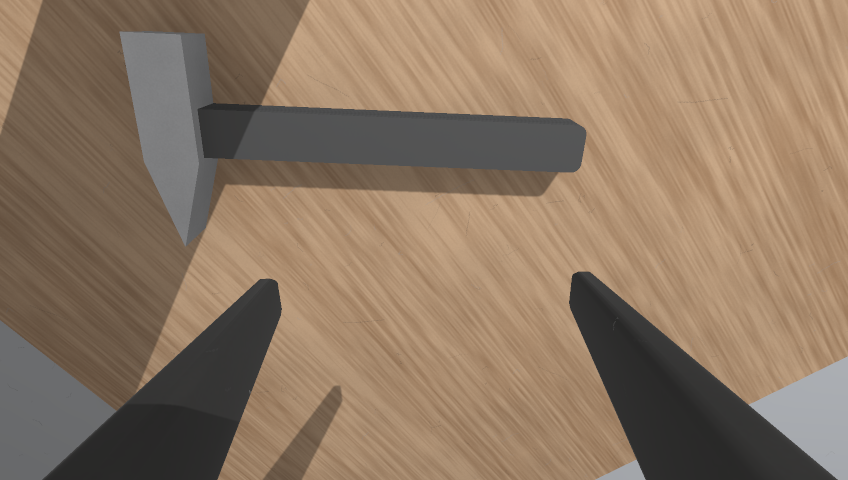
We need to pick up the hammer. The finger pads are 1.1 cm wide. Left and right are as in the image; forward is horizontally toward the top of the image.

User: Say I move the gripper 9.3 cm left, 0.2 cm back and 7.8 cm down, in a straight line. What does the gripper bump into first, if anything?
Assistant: Nothing
